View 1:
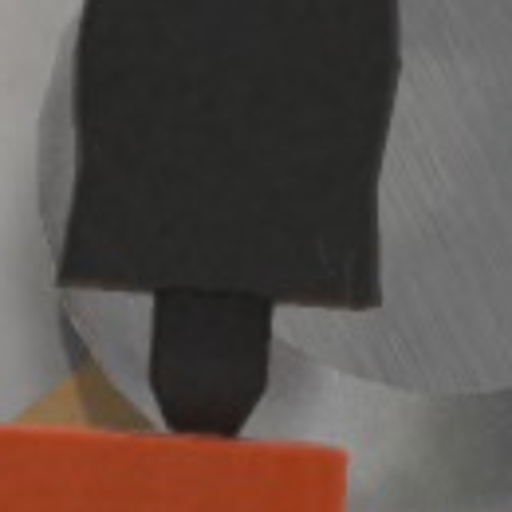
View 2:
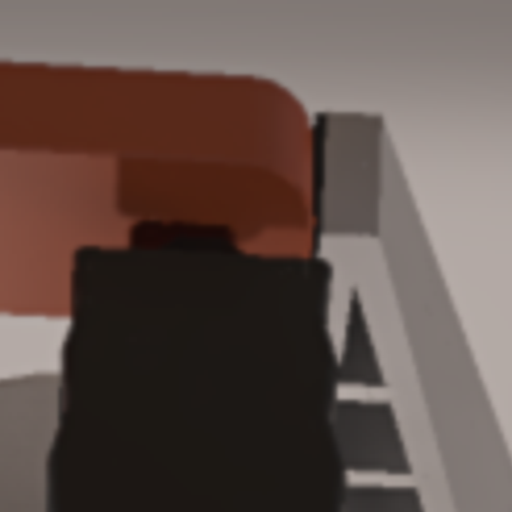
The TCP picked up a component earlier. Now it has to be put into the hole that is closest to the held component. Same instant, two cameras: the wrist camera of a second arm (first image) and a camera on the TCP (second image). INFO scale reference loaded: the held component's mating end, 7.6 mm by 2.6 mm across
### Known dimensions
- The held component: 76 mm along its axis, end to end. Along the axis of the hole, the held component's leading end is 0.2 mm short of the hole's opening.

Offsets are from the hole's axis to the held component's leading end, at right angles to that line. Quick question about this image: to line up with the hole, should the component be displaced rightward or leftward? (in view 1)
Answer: It should be displaced leftward.
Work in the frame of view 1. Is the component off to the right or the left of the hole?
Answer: It's off to the right.
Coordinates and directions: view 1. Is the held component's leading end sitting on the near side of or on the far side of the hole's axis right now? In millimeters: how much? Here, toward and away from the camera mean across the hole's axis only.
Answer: 0 mm
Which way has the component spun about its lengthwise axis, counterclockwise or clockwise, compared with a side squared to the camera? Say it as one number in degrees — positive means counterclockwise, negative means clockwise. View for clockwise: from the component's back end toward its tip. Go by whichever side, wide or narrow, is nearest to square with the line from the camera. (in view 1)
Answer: +6
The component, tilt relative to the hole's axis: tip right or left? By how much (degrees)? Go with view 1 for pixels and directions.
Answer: left, 1 degree
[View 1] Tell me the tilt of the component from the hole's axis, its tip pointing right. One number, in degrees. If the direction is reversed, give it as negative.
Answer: -1
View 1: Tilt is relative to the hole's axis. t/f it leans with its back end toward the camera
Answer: false
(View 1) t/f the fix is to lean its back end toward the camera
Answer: true
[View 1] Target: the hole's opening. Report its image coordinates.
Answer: (176, 436)
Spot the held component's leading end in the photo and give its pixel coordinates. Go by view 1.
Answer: (202, 434)
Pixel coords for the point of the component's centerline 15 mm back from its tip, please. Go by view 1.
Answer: (221, 203)
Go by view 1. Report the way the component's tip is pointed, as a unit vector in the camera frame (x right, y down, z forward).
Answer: [-0.08, 1.00, 0.01]
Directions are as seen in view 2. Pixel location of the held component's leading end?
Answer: (202, 245)
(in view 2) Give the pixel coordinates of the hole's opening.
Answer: (181, 244)
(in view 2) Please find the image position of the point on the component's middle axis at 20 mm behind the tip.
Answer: (198, 367)
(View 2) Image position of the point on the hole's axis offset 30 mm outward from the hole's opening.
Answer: (165, 446)
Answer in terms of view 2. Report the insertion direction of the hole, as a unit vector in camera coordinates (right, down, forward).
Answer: [0.05, -0.57, 0.82]
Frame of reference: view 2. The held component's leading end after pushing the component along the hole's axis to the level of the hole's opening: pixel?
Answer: (202, 243)
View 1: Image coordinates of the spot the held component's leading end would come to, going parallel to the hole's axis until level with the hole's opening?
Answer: (202, 437)
